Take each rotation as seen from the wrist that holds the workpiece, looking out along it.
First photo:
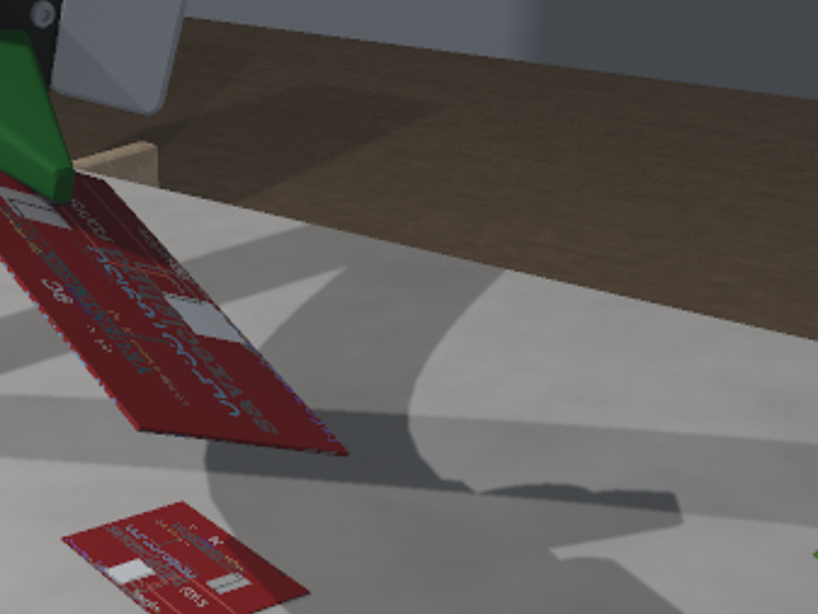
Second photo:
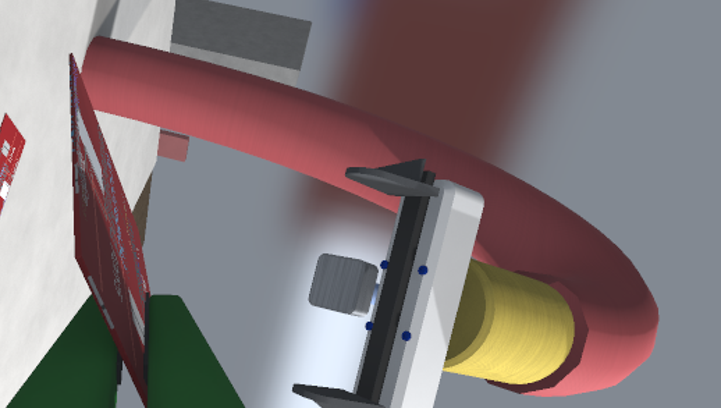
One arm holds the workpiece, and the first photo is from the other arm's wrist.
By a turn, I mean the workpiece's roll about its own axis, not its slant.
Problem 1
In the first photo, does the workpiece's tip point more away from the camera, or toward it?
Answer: toward
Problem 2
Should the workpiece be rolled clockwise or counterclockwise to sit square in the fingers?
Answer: clockwise
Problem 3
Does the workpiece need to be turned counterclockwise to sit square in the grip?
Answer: no
